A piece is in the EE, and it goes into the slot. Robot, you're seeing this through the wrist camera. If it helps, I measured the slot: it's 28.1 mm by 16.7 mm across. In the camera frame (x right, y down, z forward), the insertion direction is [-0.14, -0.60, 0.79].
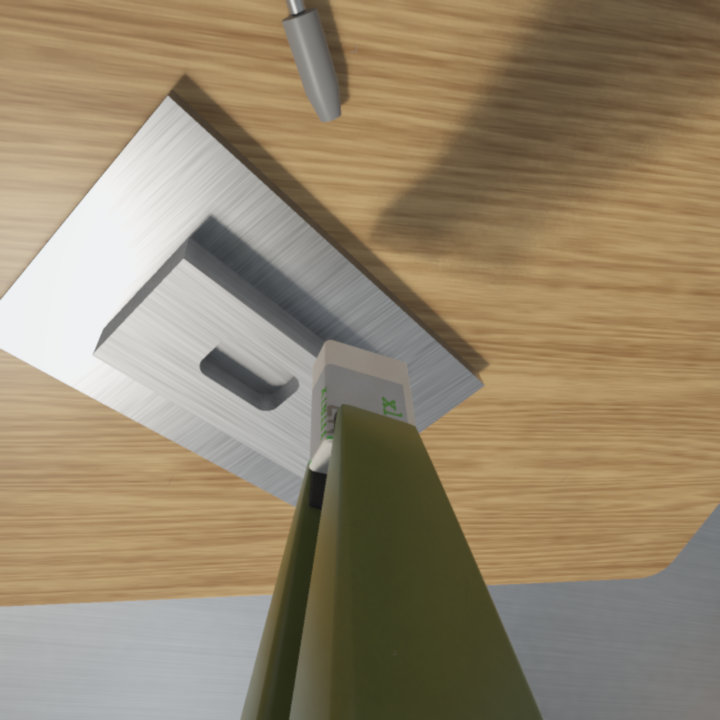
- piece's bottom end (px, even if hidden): (359, 365)
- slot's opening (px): (250, 376)
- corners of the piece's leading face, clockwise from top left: (328, 339), (405, 362), (389, 388), (313, 367)
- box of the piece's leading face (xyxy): [313, 339, 405, 388]
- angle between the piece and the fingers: 3 degrees
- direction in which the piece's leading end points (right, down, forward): [-0.04, -0.67, 0.74]
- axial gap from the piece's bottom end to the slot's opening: 17.3 mm

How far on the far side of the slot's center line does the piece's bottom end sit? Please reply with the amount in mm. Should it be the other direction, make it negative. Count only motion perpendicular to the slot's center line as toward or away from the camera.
-14.0

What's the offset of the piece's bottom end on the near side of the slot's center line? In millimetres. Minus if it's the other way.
14.0

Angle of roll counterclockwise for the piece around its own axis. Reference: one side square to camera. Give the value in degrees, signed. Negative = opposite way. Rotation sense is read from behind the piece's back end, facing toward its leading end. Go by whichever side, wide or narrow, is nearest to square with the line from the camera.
-26

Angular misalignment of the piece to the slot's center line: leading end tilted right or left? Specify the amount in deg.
right, 6 degrees

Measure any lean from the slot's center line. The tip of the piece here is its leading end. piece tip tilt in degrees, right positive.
6

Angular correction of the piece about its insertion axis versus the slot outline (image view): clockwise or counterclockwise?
clockwise

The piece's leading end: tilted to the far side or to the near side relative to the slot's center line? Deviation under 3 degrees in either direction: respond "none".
near side
